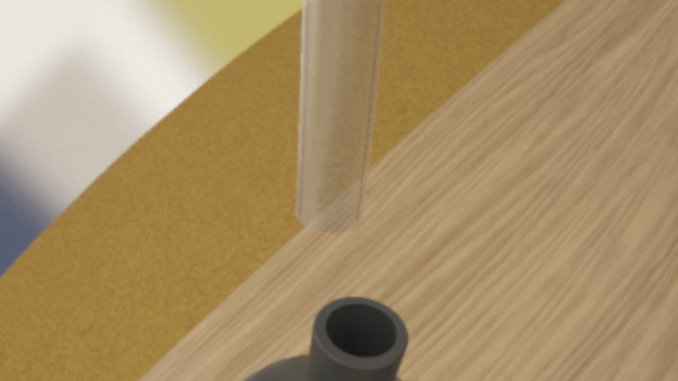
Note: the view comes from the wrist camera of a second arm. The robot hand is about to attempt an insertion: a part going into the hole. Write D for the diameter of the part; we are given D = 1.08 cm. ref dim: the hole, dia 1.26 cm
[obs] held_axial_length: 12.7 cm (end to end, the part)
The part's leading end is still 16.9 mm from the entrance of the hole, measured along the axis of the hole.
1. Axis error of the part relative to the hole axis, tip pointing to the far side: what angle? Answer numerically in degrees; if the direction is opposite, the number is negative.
-3
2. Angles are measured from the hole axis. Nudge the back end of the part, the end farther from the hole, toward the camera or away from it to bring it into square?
Toward the camera
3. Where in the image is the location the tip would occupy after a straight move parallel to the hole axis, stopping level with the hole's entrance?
(319, 290)
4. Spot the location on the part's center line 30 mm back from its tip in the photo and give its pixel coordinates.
(342, 30)
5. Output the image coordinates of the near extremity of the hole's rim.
(357, 356)
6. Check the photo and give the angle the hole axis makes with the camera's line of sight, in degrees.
44 degrees
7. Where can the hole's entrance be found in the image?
(361, 329)
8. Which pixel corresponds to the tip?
(328, 214)
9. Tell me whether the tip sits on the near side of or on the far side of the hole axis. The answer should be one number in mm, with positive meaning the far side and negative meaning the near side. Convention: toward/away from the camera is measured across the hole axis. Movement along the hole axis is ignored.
7.9
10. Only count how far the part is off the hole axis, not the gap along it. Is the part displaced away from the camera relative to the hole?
Yes
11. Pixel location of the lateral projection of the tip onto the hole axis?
(379, 253)
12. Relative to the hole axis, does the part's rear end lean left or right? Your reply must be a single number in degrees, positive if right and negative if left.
-1
